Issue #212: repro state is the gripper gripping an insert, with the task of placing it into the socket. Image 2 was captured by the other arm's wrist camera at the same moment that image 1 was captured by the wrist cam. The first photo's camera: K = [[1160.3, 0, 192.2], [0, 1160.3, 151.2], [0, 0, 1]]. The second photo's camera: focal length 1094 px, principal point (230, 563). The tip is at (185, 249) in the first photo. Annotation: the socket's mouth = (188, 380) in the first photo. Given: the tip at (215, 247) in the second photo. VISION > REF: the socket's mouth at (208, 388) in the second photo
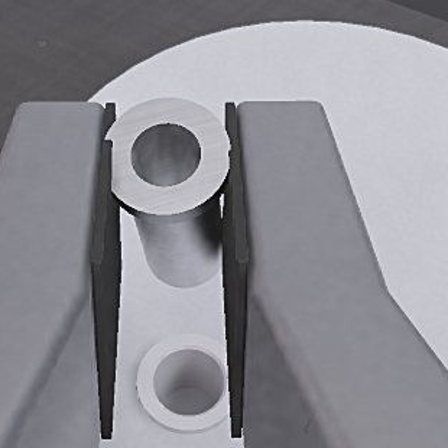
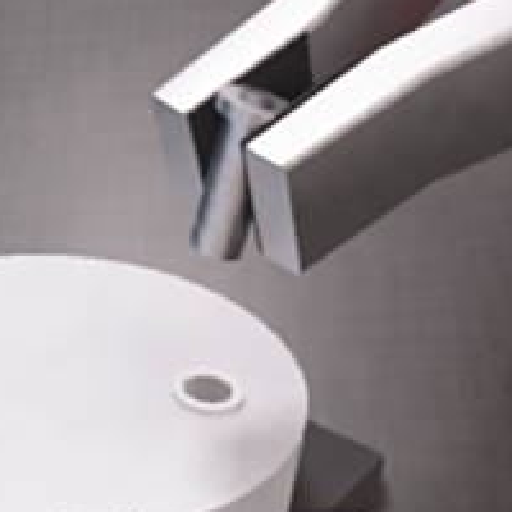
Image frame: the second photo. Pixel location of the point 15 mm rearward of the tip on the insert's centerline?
(244, 149)
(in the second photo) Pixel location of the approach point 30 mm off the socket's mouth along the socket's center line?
(230, 217)
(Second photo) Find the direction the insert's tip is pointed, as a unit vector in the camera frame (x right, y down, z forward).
[-0.28, 0.74, 0.62]
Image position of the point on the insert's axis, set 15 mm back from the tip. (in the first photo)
(172, 188)
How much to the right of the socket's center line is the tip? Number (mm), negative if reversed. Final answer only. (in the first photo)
-0.4
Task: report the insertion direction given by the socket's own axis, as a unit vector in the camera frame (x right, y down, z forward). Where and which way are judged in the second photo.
[-0.12, 0.73, 0.67]
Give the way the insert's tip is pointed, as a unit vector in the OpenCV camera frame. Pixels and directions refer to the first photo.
[0.07, 0.44, 0.89]
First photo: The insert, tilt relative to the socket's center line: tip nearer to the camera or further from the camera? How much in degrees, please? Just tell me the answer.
8 degrees further
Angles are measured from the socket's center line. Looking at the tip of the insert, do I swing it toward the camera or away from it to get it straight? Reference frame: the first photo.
Toward
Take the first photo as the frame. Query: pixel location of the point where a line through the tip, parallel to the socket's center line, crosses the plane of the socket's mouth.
(185, 359)
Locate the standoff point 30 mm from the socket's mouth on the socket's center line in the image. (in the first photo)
(189, 253)
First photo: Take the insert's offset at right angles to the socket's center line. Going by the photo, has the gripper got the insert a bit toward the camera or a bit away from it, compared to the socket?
A bit away from the camera, 2.7 mm.
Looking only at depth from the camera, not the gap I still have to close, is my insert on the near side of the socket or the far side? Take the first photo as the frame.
It's on the far side.
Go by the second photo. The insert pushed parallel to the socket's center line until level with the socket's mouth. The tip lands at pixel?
(198, 393)
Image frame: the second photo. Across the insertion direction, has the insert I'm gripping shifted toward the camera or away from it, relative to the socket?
It has shifted toward the camera.
